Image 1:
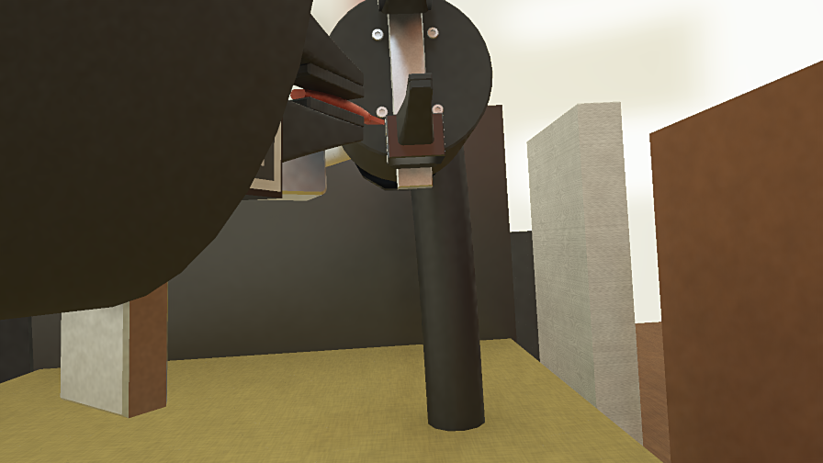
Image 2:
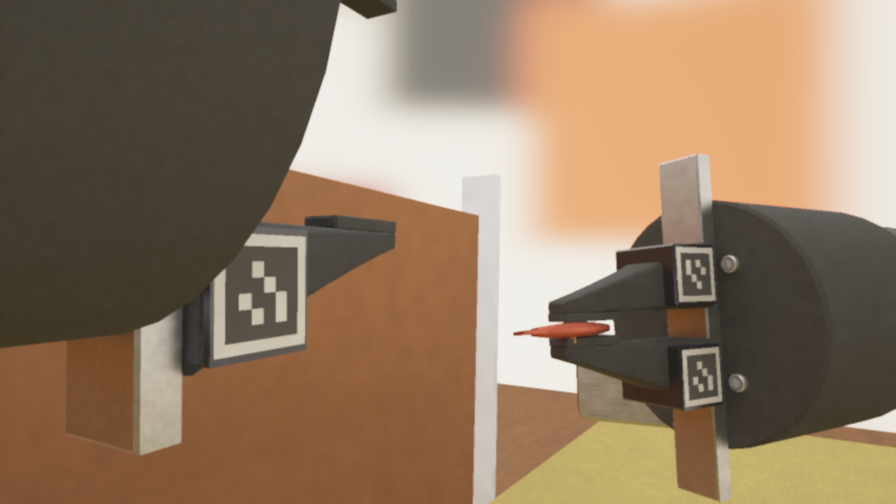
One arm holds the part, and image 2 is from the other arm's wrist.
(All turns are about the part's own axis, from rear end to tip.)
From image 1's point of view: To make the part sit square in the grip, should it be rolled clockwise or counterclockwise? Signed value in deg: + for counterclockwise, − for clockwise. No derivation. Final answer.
7.0
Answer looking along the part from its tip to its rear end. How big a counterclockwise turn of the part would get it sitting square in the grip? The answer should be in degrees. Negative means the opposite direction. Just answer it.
-7.0
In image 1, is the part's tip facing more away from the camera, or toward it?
Away
